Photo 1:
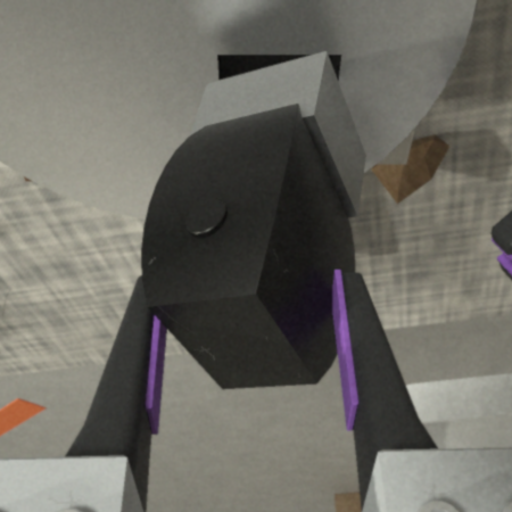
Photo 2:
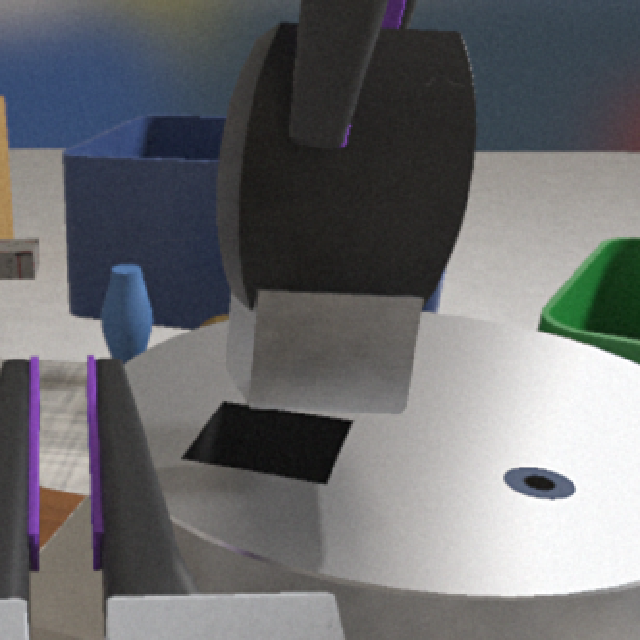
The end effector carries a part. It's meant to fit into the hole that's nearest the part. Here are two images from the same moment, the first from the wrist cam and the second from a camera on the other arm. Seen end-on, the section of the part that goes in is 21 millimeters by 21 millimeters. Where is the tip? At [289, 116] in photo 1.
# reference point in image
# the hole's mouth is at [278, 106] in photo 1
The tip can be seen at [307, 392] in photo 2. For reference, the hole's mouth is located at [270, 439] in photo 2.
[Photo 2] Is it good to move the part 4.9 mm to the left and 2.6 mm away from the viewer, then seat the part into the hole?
No. Swing the part's rear end 2 degrees to the left and 11 degrees toward the viewer, pivoting on its tip. Twist it 24 degrees clockwise, as seen from its rear end. Then make that move, and guide it straight in.

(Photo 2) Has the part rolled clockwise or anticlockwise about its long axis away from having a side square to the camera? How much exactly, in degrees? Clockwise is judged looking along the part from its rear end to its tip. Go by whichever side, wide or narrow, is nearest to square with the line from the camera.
15 degrees anticlockwise

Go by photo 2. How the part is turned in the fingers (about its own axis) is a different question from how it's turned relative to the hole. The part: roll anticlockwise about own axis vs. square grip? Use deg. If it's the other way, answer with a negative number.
+24

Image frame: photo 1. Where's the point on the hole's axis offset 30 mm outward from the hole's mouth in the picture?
[284, 230]

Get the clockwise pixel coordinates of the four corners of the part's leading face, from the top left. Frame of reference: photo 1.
[212, 82], [325, 51], [363, 149], [260, 170]

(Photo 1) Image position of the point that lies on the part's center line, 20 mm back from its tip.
[270, 202]

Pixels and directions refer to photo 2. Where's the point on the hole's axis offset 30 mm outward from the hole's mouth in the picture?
[283, 243]

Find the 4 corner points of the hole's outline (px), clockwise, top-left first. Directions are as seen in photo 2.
[222, 400], [353, 420], [326, 484], [180, 458]

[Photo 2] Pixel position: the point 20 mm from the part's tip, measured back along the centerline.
[325, 249]

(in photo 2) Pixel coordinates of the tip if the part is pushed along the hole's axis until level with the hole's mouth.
[302, 449]

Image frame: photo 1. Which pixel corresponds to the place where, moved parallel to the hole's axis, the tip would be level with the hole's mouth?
[287, 81]

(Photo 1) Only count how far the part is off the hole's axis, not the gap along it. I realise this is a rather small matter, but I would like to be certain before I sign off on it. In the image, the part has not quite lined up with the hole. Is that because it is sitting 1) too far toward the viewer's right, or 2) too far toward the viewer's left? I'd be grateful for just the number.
1

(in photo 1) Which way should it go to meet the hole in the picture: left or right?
Left
